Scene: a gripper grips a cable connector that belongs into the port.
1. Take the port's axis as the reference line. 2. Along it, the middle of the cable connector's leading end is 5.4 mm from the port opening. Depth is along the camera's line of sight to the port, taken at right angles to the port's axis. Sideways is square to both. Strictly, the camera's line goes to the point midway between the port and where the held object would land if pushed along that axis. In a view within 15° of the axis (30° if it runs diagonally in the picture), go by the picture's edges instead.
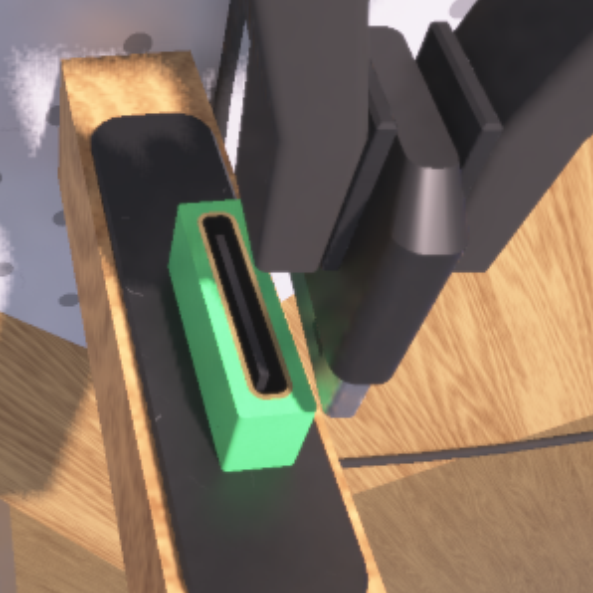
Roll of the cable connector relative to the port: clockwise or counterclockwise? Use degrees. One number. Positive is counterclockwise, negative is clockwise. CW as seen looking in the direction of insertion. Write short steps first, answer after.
Across its leading end, its midline runs from (298, 313) to (328, 314)
Matched to the port, that would run from (298, 315) to (328, 312)
So it's rolled about 6° clockwise
=> -6
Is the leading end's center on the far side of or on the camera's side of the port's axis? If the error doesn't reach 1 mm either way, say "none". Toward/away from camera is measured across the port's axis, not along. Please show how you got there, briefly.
Leading end at (313, 313), port at (241, 297)
Gap along the axis ≈ 5.4 mm
Pushed straight in, it lands at (305, 335)
Its miss has a component of 14.7 px towards the camera
Scale that way ≈ 5.16 px/mm
Offset = 14.7 / 5.16 = 2.8 mm
=> camera's side
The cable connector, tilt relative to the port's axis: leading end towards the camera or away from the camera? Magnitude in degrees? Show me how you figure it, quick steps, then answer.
If it were straight, the cable connector would be seen about 39° from end-on
It's seen about 38° from end-on
Its back end leans 39 - 38 = 1° towards the camera, so its leading end points away from the camera
=> away, 1°
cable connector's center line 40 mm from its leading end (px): (396, 112)
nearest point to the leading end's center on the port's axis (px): (247, 276)
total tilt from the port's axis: 1°
